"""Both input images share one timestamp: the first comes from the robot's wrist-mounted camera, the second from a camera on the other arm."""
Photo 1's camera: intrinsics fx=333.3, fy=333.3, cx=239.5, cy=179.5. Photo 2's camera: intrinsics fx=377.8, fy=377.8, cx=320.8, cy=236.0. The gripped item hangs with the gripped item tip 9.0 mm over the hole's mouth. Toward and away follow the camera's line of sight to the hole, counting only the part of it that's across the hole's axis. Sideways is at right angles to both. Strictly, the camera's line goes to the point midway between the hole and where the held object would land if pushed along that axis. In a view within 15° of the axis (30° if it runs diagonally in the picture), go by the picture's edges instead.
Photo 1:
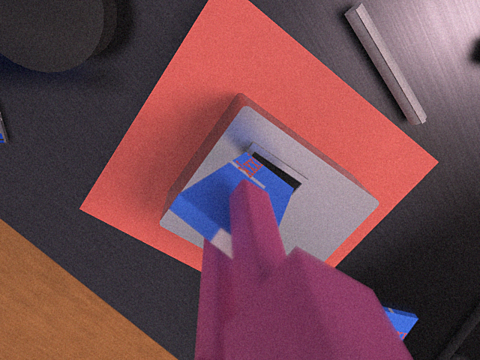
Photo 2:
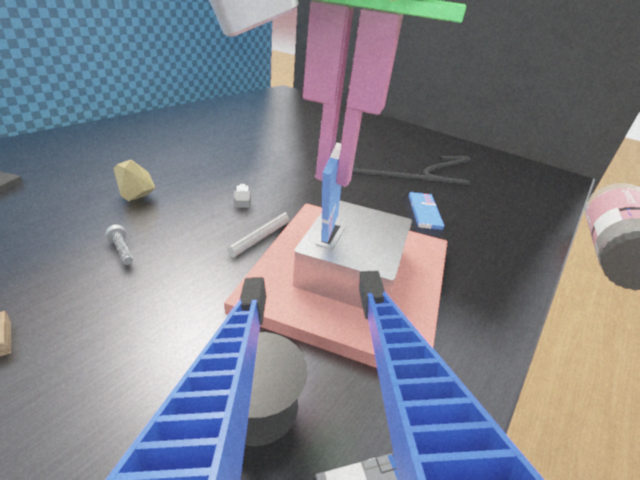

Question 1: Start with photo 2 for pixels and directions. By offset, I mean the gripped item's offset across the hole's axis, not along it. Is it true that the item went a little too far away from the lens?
No
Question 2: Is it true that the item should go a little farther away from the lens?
Yes
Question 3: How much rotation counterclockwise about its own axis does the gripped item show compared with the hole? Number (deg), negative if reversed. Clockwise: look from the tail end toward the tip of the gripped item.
+2
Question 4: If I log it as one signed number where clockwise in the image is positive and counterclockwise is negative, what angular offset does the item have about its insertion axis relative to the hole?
-2°
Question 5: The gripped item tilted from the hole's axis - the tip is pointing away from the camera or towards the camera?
Away
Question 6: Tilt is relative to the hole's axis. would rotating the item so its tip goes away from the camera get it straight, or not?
no
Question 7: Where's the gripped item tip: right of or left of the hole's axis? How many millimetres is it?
2 mm left
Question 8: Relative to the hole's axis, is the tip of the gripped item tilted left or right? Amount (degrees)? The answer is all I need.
2° right
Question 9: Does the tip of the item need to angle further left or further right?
Further left
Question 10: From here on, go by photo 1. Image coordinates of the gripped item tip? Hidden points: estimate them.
[266, 174]
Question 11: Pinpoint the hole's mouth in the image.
[274, 173]
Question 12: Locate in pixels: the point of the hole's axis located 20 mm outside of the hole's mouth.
[282, 192]
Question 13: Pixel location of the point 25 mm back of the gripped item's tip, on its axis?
[254, 188]
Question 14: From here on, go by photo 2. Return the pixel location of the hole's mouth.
[331, 233]
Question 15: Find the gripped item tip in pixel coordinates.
[329, 227]
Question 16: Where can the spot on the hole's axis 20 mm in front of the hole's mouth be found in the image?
[334, 210]
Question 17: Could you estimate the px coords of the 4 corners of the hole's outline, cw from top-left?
[332, 223], [340, 225], [329, 244], [321, 241]
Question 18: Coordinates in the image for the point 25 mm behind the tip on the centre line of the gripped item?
[331, 206]
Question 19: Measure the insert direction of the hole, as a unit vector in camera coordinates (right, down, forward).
[-0.10, 0.82, 0.57]
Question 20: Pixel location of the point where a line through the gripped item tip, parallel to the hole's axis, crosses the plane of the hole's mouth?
[328, 237]
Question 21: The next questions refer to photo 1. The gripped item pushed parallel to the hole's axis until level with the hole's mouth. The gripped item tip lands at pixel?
[263, 166]
